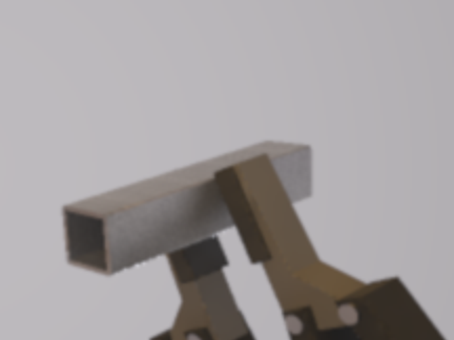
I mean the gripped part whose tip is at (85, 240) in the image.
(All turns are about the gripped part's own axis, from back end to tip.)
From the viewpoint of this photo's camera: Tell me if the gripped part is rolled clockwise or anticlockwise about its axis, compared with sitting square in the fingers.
Clockwise
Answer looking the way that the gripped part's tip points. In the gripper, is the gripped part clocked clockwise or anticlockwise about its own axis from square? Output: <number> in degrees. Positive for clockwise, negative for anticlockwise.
-24.6
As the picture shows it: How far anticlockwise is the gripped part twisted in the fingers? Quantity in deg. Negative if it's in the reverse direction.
-24.6
